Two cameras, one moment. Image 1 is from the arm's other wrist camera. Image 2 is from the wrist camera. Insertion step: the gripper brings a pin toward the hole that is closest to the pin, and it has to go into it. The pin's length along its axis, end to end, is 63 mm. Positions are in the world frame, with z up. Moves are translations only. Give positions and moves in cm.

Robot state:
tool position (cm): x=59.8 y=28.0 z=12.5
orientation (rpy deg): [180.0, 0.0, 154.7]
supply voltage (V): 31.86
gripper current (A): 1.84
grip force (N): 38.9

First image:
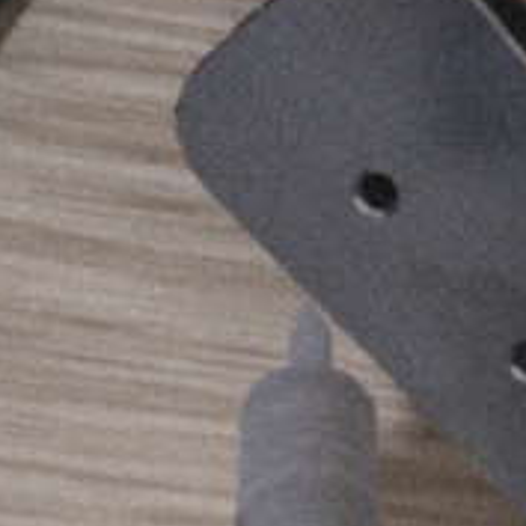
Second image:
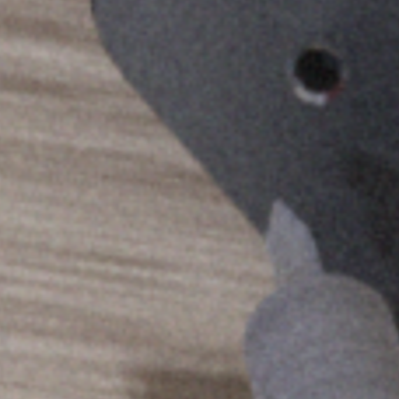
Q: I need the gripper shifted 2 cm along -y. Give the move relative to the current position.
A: x=0.0 y=-2.0 z=0.0
